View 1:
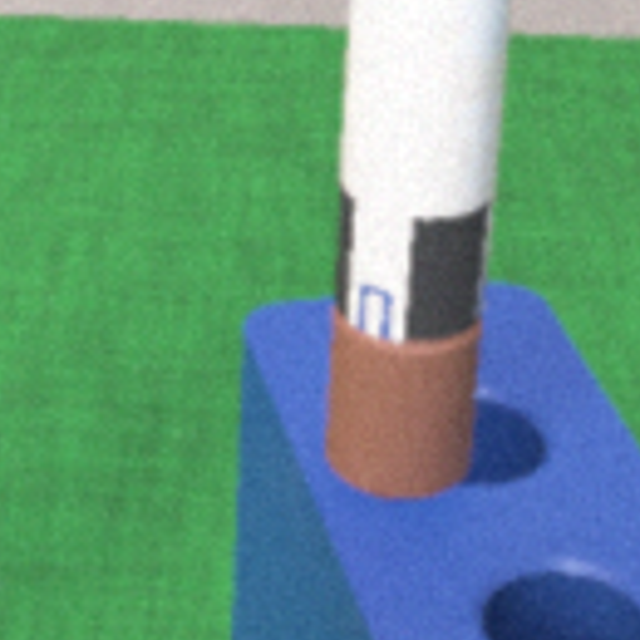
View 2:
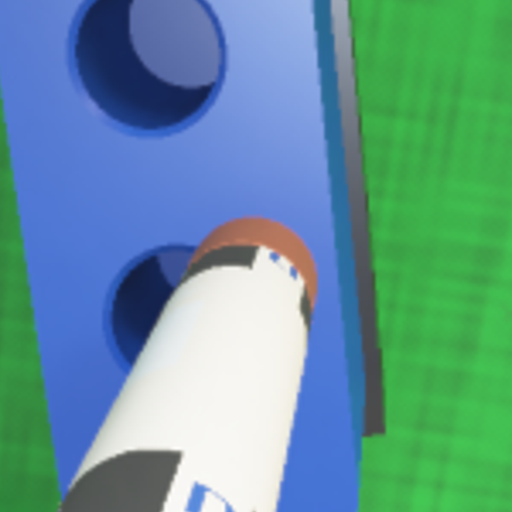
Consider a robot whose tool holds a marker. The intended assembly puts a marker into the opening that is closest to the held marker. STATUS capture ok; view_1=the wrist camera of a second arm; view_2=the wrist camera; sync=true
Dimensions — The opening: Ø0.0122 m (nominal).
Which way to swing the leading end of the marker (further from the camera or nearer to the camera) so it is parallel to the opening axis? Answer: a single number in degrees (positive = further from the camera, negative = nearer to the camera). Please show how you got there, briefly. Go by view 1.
Leading end at (396, 464)
30 mm back along its center line: (422, 122)
If it were straight, that would be at (422, 122)
The difference has a component of 0.0 px further from the camera
At about 6.47 px/mm, that's 0.0 / 6.47 = 0.0 mm
Its tail end leans asin(0.0 / 30) = 0° that way
Final answer: 0
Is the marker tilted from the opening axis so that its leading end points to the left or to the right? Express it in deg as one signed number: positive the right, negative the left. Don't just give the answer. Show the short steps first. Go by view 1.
Leading end at (396, 464)
30 mm back along its center line: (422, 122)
If it were straight, that would be at (422, 122)
The difference has a component of 0.0 px to the left
At about 13.97 px/mm, that's 0.0 / 13.97 = 0.0 mm
Its tail end leans asin(0.0 / 30) = 0° that way
Final answer: 0
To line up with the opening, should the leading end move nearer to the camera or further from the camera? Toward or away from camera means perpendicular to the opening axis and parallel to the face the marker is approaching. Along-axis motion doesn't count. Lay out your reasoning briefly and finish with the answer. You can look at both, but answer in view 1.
View 1: leading end at (396, 464), opening at (469, 433)
View 2: leading end at (253, 280), opening at (179, 322)
Let g be the gap along the axis, d the offset away from view 1's camera, and s the offset to the right in view 1
s ≈ -5.5 mm
In view 1 it looks -3.0 mm out along the axis: 0.82 g + 0.57 d + 0.01 s = -3.0
In view 2 it looks -6.2 mm out along the axis: 0.22 g + 0.95 d + 0.21 s = -6.2
Solving: g = 0.1 mm, d = -5.3 mm
Final answer: Further
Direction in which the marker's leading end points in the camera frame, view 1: [-0.02, 0.91, 0.42]
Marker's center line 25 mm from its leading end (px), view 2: (232, 339)
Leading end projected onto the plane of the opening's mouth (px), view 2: (254, 279)
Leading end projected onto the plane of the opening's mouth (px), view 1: (396, 465)
